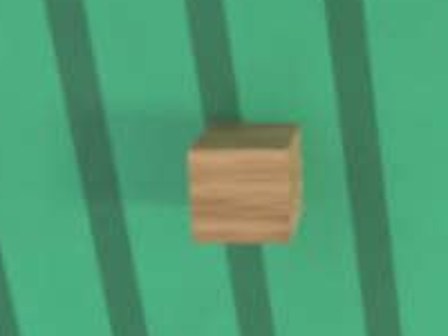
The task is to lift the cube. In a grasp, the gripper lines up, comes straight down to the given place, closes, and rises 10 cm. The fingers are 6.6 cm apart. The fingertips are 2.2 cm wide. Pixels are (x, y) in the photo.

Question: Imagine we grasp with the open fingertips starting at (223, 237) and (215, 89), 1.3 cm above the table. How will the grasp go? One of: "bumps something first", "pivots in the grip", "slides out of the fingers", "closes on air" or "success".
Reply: success
